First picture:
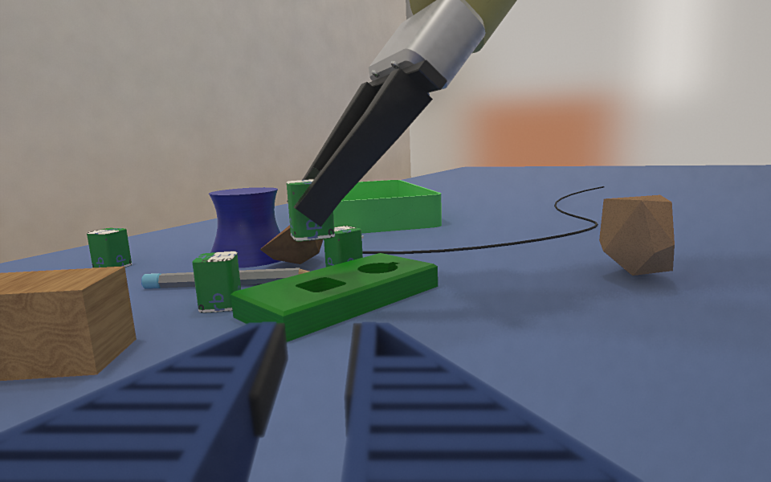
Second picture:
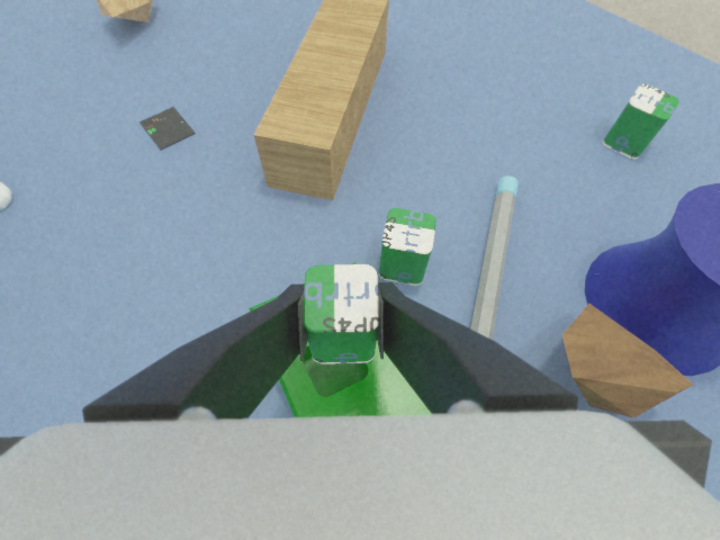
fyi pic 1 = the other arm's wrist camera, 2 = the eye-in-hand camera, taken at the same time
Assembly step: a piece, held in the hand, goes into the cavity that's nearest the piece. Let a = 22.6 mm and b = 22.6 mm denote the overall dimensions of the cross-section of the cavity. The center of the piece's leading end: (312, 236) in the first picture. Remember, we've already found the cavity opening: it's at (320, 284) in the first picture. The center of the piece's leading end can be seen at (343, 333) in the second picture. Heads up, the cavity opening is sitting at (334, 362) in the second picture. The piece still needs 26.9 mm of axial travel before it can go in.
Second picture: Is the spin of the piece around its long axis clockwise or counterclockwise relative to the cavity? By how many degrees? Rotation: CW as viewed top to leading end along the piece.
26° clockwise
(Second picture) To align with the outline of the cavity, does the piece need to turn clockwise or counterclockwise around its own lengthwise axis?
Counterclockwise
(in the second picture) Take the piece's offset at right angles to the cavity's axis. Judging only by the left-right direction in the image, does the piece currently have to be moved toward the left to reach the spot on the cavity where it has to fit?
Yes
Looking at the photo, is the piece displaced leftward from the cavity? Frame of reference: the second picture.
No
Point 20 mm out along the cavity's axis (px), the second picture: (332, 345)
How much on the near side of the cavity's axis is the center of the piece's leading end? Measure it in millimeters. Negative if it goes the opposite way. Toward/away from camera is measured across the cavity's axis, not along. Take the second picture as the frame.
-1.6
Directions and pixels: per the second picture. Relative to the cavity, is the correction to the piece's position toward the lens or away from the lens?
Toward the lens
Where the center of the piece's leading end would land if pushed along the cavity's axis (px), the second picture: (344, 357)
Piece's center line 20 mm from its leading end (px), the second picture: (341, 310)
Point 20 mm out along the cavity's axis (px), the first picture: (318, 249)
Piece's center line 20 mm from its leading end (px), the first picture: (309, 200)
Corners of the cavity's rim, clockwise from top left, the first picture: (292, 285), (324, 276), (349, 283), (316, 293)
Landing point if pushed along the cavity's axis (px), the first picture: (316, 283)
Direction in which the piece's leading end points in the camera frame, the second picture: [-0.01, 0.49, 0.87]
